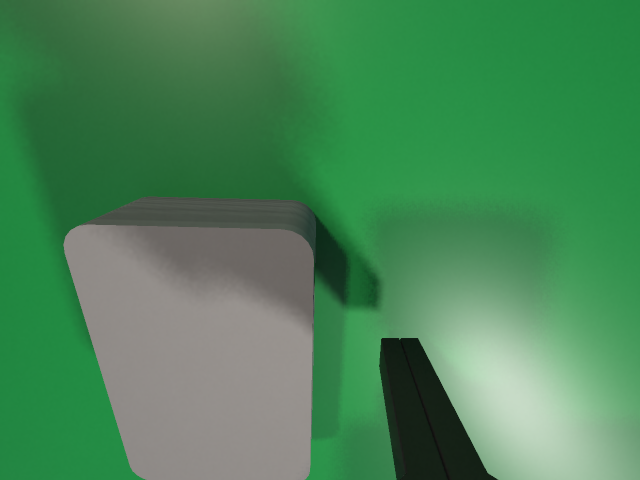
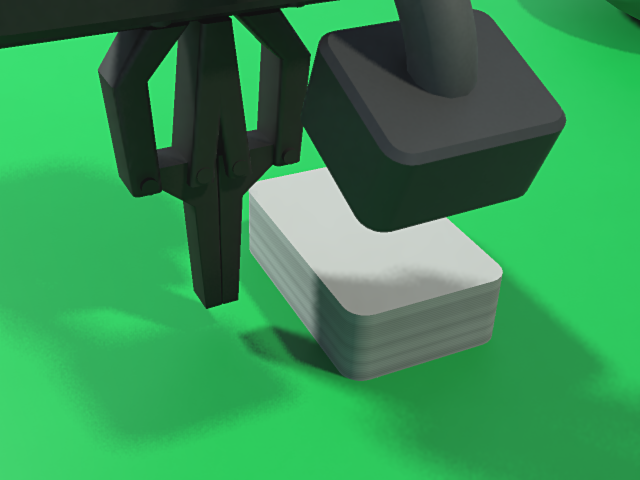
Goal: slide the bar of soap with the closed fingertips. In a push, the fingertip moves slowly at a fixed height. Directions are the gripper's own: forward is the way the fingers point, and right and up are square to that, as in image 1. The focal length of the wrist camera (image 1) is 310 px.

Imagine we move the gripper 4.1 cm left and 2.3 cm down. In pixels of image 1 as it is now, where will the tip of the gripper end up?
[262, 411]

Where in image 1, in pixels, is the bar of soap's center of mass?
[221, 346]

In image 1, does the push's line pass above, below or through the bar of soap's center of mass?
Below it

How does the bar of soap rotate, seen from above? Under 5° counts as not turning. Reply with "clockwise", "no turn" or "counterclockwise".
clockwise

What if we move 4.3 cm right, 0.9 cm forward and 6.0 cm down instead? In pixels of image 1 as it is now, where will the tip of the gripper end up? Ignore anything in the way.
[491, 460]

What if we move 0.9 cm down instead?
[395, 378]
